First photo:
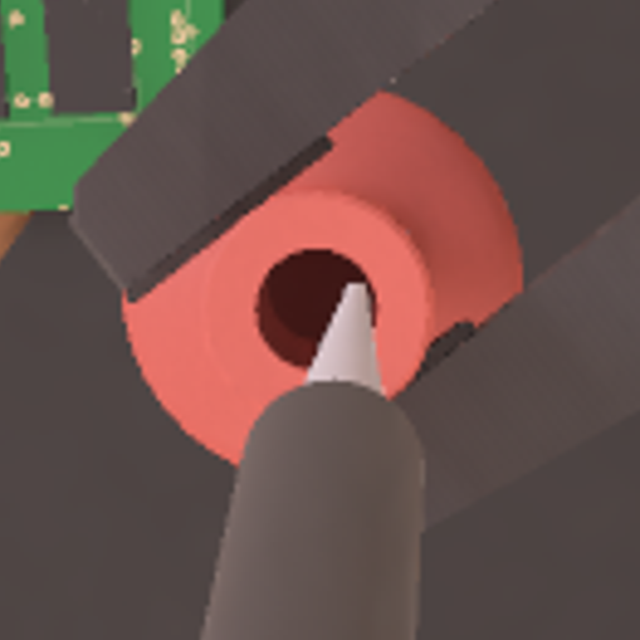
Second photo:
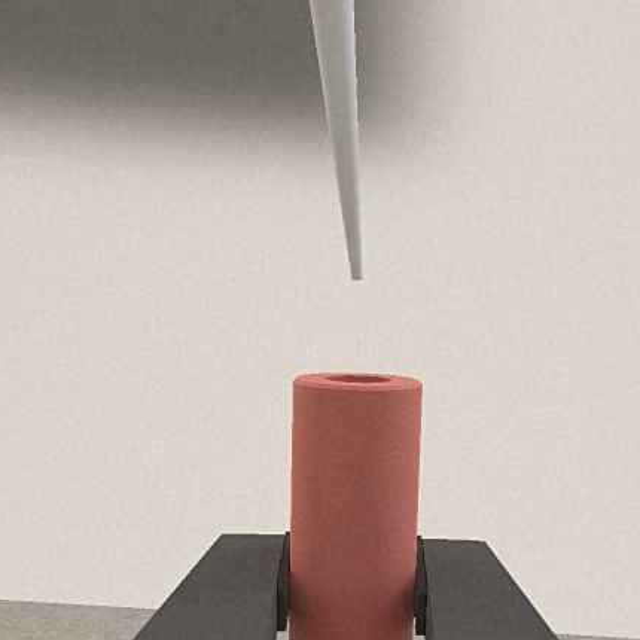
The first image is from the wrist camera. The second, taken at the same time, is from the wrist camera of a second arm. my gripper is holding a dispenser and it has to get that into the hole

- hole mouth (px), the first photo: (316, 309)
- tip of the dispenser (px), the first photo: (356, 292)
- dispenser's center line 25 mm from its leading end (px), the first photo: (342, 395)
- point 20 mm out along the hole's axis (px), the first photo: (313, 323)
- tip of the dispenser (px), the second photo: (357, 279)
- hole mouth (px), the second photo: (357, 379)
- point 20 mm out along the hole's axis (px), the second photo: (363, 183)
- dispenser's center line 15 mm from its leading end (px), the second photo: (343, 129)
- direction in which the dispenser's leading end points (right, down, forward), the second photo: [0.09, 0.99, 0.10]
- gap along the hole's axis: 10.4 mm
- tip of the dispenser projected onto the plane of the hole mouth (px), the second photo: (354, 381)
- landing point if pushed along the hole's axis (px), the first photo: (356, 286)
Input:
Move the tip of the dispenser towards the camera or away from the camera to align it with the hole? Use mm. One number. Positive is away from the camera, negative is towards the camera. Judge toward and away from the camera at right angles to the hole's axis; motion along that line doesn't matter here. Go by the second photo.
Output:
+2.7
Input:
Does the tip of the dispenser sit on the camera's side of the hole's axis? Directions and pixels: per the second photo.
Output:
yes
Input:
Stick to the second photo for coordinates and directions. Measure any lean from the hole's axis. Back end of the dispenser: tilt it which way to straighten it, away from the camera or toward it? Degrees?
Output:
Toward the camera, 8°
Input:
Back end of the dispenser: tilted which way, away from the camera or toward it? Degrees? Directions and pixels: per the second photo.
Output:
Away from the camera, 8°
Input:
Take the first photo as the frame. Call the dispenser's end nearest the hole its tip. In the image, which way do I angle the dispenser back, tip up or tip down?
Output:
Tip down
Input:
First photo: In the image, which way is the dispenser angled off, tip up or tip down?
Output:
Tip up
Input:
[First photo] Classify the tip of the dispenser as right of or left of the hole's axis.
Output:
right
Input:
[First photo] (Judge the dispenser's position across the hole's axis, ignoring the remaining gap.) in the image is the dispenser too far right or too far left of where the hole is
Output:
too far right
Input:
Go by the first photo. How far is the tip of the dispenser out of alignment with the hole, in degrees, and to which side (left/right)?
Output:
2 degrees, right
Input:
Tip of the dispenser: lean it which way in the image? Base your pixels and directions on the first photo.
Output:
Left
